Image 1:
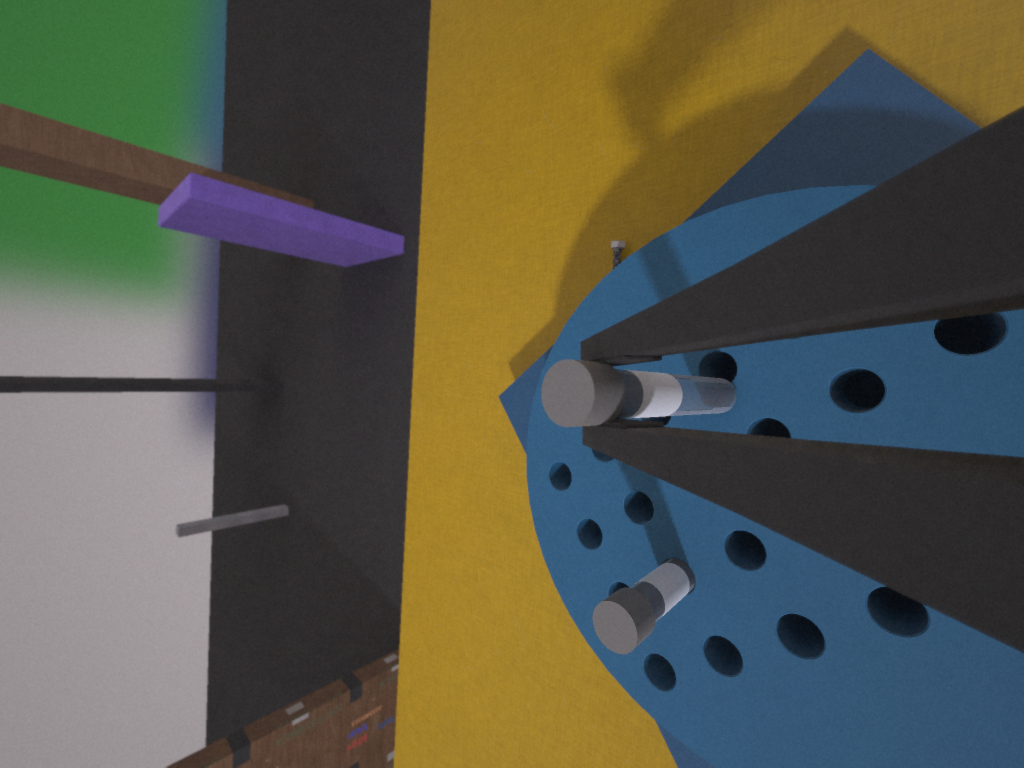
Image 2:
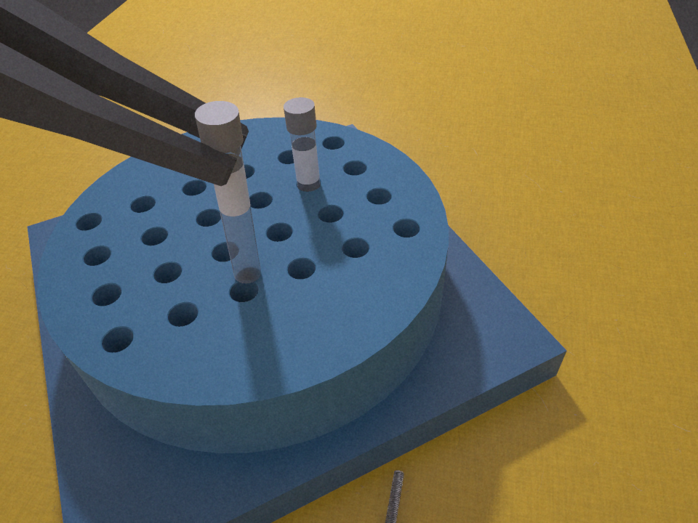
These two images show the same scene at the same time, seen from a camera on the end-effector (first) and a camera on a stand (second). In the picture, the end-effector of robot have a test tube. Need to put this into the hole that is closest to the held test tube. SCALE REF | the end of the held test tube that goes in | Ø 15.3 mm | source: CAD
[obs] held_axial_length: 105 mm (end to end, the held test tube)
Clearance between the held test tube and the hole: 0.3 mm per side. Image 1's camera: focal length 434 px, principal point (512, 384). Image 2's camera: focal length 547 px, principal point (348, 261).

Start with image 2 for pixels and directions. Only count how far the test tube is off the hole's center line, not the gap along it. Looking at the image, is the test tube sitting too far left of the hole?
No

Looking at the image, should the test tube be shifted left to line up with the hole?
Yes

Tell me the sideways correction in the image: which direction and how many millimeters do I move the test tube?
Left, 4.4 mm

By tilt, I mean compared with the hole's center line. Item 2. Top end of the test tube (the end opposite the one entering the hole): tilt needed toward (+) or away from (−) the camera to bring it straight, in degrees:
-3°

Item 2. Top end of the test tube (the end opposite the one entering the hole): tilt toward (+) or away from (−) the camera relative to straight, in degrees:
3°

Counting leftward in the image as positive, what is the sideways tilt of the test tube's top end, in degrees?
-3°

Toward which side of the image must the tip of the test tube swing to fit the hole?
Right

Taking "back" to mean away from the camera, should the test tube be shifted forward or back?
forward

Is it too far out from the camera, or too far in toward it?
Too far out from the camera, 10.8 mm.
